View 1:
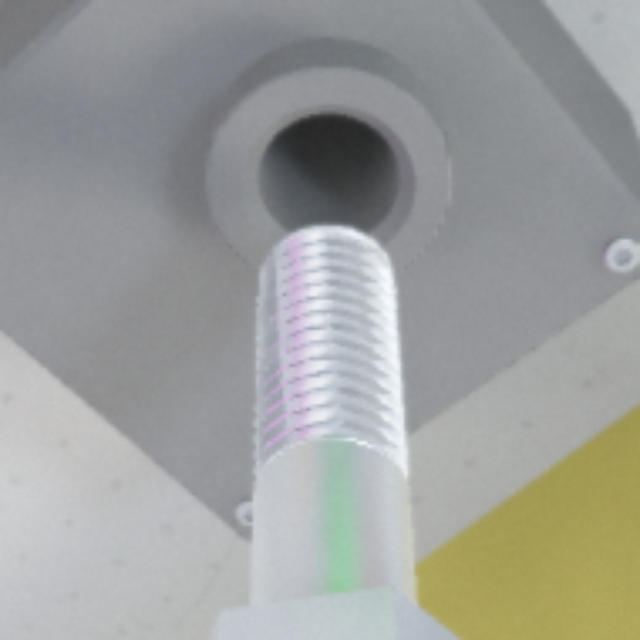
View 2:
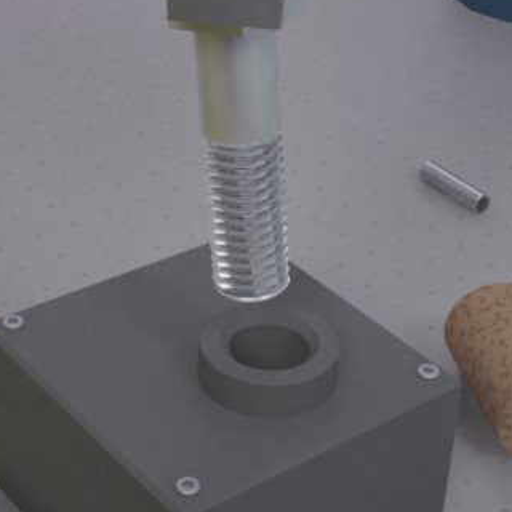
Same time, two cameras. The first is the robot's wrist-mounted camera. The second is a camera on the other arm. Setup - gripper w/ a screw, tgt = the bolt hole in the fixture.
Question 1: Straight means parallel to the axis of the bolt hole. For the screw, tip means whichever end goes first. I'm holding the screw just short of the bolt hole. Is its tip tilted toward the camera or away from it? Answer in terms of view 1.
Toward the camera.
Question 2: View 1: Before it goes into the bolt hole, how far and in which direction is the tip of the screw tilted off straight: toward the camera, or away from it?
5.8° toward the camera
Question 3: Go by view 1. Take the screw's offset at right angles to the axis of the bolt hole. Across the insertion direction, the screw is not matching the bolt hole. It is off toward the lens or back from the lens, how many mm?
Back from the lens, 5 mm.
